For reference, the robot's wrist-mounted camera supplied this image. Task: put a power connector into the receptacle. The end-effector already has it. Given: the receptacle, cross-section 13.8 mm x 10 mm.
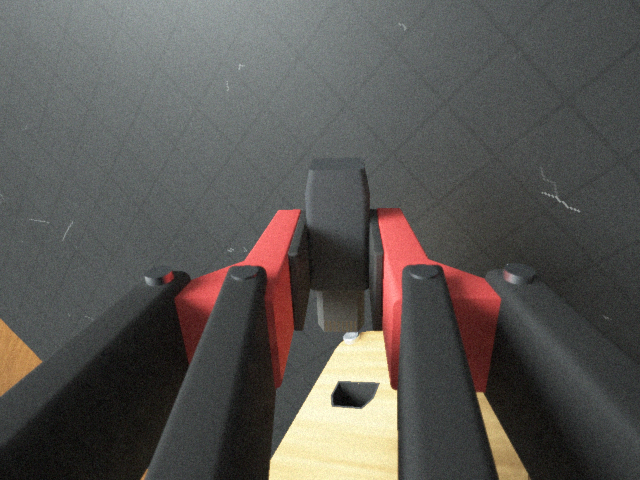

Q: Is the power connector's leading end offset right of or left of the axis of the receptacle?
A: right
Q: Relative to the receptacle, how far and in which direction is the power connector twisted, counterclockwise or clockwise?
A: It's twisted 20° counterclockwise.
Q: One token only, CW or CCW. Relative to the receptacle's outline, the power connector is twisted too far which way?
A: CCW
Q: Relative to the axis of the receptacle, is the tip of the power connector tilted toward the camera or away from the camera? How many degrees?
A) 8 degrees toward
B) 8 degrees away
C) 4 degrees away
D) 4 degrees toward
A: B
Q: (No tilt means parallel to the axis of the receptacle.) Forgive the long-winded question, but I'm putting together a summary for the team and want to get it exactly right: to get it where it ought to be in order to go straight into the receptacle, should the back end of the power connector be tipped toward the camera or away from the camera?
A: Away
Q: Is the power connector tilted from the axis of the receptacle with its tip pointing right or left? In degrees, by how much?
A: left, 15 degrees
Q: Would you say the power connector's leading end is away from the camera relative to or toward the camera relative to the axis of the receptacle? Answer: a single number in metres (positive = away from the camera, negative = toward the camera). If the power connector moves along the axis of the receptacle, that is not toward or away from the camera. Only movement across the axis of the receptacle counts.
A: -0.0017
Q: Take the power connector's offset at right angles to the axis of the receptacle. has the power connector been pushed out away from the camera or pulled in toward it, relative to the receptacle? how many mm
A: pulled in toward the camera, 1.7 mm
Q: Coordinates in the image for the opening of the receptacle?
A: (352, 394)
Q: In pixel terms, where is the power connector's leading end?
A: (341, 322)
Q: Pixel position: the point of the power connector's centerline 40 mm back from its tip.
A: (337, 190)
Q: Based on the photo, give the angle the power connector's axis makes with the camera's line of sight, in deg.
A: 54 degrees
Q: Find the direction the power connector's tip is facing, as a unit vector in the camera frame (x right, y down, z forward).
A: [0.04, 0.91, 0.40]
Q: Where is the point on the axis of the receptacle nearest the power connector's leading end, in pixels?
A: (326, 325)
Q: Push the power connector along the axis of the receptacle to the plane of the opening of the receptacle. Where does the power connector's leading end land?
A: (366, 392)
